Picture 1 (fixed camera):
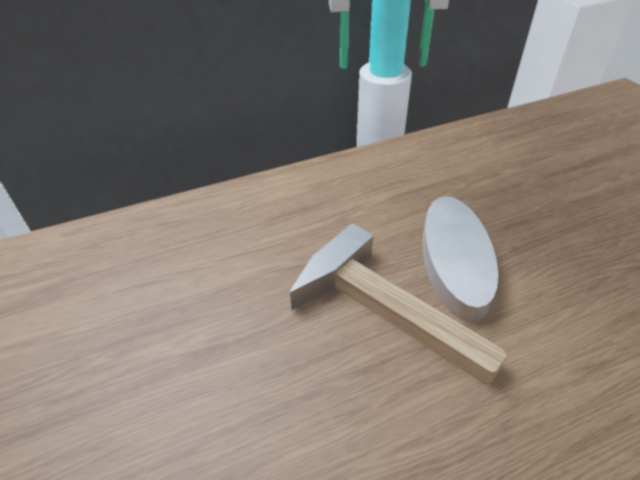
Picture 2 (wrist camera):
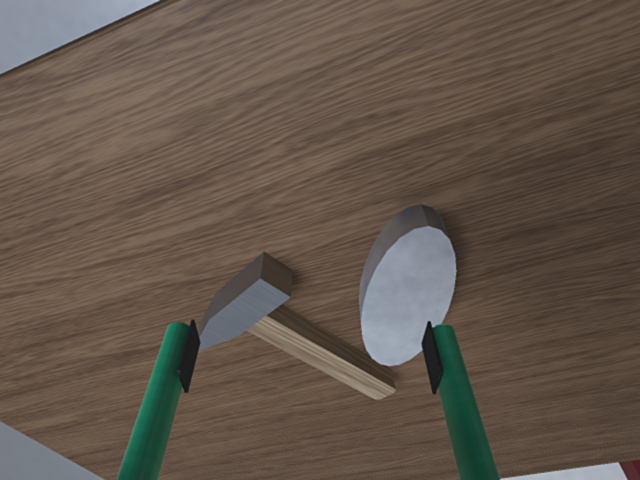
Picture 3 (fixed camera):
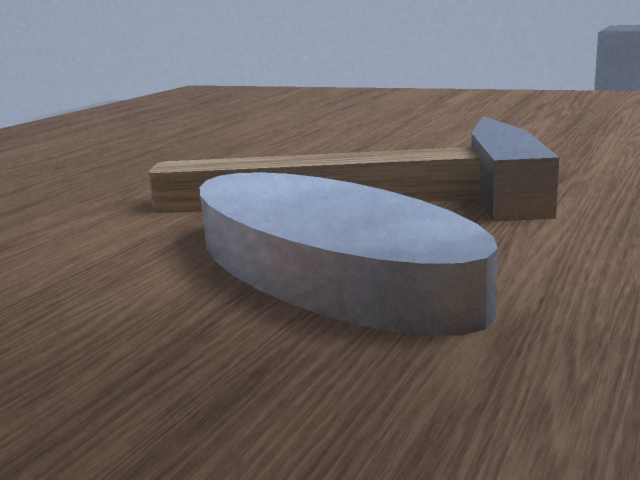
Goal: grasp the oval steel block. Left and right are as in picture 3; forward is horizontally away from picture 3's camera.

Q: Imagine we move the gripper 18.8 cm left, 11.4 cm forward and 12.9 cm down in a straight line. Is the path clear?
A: Yes
